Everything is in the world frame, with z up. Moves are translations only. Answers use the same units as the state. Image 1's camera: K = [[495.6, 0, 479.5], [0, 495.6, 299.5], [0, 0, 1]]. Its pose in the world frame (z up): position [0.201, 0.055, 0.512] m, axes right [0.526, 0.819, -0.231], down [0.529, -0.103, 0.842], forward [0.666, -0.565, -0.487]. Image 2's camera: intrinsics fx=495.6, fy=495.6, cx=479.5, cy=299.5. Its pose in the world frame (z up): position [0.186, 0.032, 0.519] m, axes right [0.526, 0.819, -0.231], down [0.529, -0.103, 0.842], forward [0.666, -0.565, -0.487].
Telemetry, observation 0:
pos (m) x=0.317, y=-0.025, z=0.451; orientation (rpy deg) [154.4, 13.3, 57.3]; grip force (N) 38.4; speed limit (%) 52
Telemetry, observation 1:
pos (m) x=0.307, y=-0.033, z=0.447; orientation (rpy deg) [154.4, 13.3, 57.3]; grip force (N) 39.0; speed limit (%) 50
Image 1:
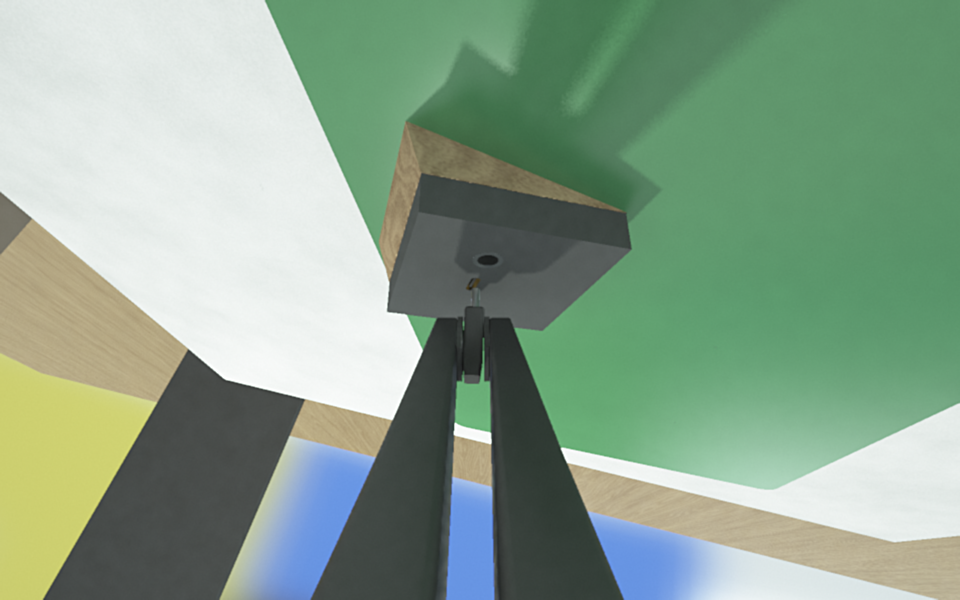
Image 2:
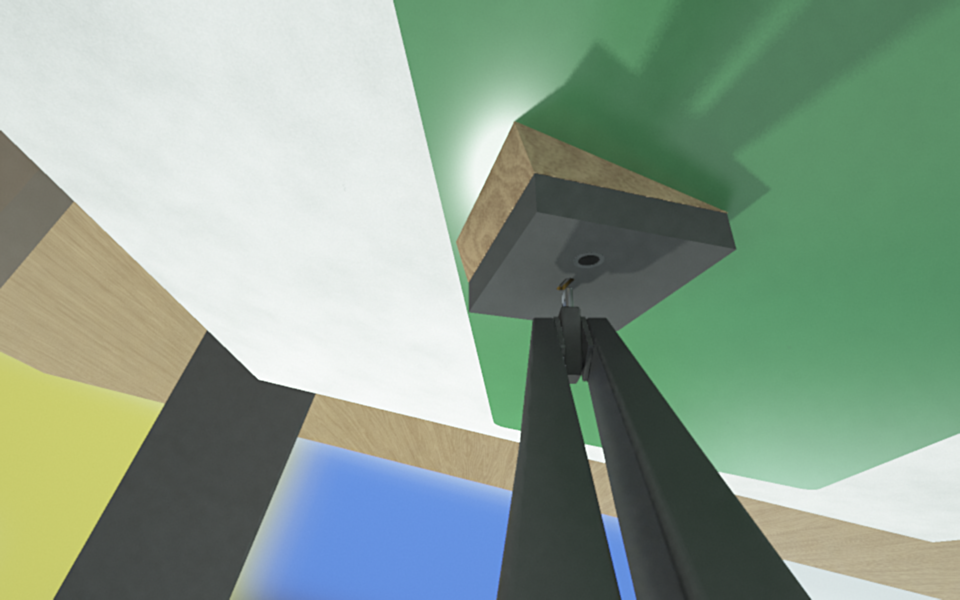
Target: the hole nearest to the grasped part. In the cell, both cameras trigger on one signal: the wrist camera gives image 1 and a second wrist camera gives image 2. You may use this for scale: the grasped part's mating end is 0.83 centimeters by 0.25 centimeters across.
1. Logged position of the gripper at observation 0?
x=0.317, y=-0.025, z=0.451
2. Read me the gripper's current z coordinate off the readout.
0.447 m
